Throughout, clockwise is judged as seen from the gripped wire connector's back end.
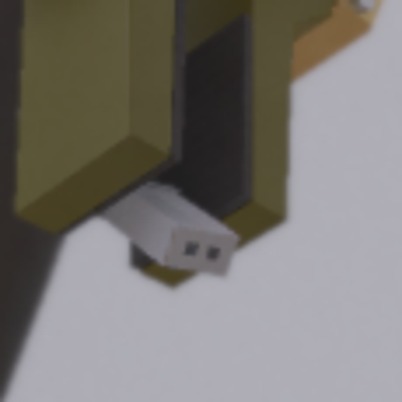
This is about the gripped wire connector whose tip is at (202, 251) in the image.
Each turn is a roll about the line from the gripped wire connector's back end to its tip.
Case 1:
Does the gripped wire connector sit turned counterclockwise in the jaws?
no

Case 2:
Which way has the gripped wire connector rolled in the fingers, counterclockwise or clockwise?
clockwise
